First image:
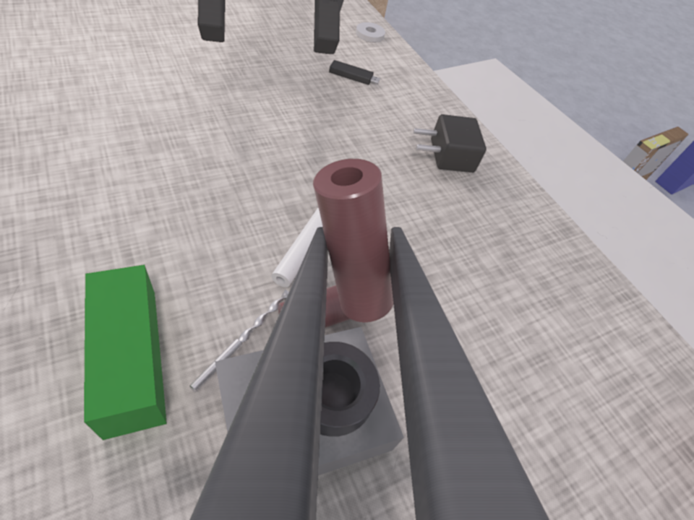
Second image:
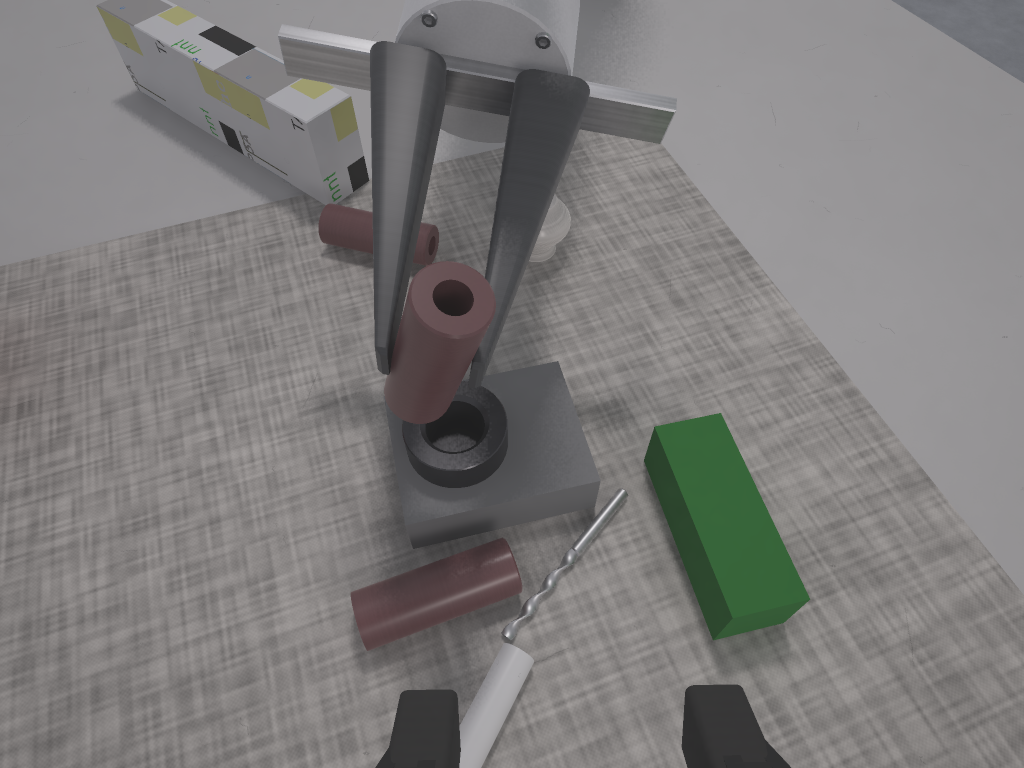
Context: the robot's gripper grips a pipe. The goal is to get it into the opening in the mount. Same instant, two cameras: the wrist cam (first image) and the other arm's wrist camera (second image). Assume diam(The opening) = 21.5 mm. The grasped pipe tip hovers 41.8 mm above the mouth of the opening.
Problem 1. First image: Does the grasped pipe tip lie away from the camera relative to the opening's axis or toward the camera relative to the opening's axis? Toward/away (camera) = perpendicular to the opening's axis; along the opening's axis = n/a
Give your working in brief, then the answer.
The first image: lower end at (367, 300), opening at (336, 381)
The second image: lower end at (418, 392), opening at (454, 423)
Let g be the gap along the axis, d the offset away from the first image's camera, and s the offset to the right in the first image
s ≈ 0.7 mm
In the first image it looks 31.2 mm out along the axis: 0.39 g + 0.92 d = 31.2
In the second image it looks 10.7 mm out along the axis: 0.53 g - 0.72 d + 0.46 s = 10.7
Solving: g = 41.7 mm, d = 16.3 mm
Answer: away
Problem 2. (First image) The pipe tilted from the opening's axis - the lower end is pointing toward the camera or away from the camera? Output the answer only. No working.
toward
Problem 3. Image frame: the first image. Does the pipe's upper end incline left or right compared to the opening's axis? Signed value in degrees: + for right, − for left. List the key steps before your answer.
Lower end at (367, 300)
50 mm back along its center line: (349, 191)
If it were straight, that would be at (399, 209)
The difference has a component of 54.4 px left
At about 3.44 px/mm, that's 54.4 / 3.44 = 15.8 mm
Its upper end leans asin(15.8 / 50) = 18° that way, so its lower end points right
Answer: -18
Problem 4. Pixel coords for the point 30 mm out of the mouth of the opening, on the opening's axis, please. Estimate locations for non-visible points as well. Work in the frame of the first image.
(347, 351)
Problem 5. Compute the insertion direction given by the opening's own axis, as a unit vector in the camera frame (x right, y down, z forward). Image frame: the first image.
[-0.15, 0.59, 0.79]
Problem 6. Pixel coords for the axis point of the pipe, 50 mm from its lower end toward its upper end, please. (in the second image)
(448, 309)
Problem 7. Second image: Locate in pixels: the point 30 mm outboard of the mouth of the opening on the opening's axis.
(447, 374)
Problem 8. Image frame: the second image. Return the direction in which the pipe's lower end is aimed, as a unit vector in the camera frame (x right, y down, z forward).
[-0.26, 0.40, 0.88]
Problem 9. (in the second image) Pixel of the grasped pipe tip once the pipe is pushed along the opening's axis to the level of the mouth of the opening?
(432, 459)
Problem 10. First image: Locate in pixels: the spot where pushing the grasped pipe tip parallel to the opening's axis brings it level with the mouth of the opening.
(349, 349)
